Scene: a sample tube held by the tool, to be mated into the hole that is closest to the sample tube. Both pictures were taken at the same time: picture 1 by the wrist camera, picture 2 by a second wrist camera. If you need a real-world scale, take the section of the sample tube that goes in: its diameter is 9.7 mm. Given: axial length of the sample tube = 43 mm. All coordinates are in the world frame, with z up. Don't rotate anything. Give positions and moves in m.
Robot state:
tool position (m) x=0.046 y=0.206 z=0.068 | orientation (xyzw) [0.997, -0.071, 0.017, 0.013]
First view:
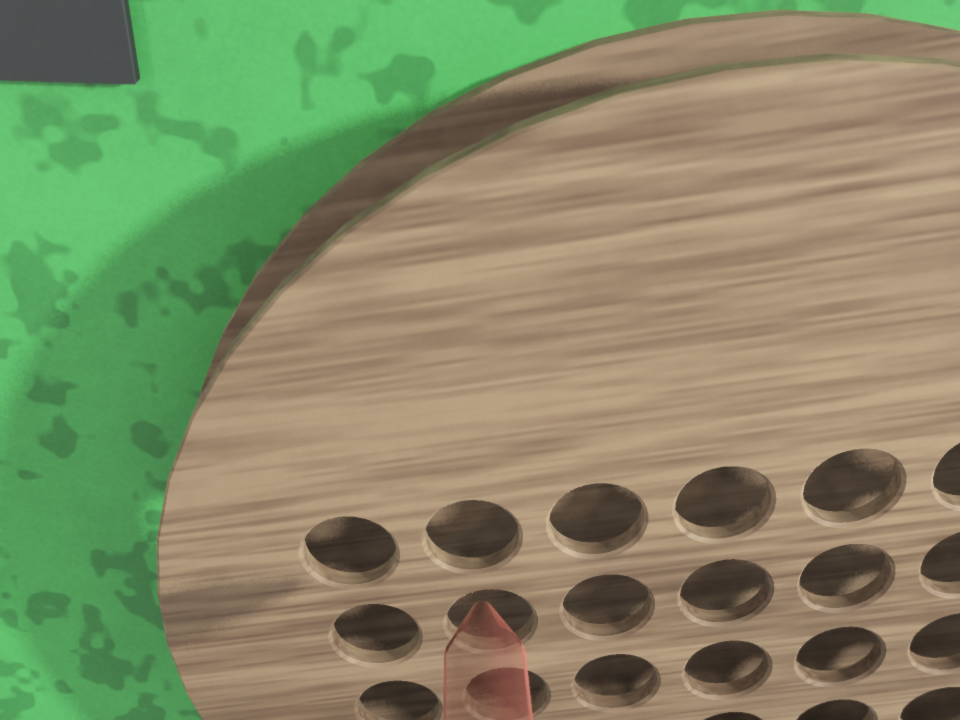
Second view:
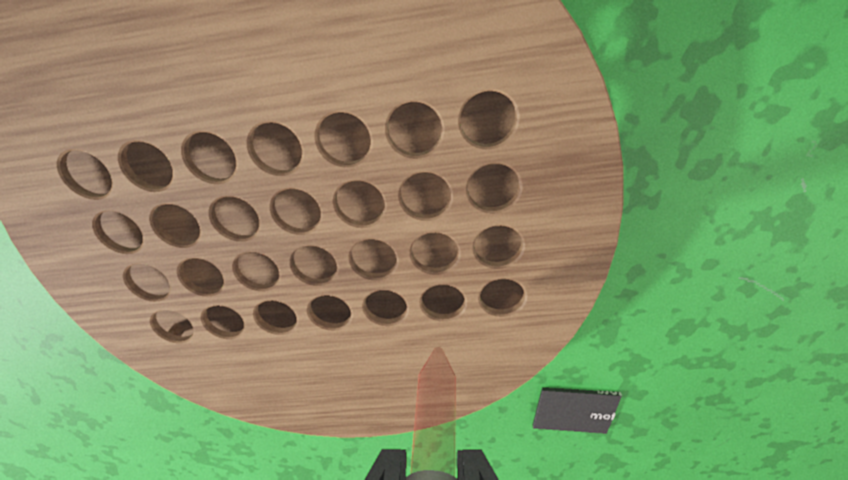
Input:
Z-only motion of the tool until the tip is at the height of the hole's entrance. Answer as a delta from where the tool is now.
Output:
x=0.000 y=0.000 z=-0.016
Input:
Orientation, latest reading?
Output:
[0.997, -0.071, 0.017, 0.013]
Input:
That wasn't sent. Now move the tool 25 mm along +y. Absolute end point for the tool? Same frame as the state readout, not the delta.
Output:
x=0.046 y=0.231 z=0.068
